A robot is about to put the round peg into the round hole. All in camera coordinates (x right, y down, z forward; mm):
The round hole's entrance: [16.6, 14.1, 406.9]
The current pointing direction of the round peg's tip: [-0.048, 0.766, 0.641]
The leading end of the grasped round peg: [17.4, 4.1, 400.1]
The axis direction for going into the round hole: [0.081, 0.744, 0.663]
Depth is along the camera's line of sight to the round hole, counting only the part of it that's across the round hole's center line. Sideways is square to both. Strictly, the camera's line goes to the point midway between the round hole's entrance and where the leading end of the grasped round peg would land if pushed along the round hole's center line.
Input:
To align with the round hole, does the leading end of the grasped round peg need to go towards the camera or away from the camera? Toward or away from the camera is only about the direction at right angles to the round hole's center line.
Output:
towards
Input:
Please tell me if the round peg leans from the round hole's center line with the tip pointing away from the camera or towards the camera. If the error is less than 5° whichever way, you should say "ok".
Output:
ok
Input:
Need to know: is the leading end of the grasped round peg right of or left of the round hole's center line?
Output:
right
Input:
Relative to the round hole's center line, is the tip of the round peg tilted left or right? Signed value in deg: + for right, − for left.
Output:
-7
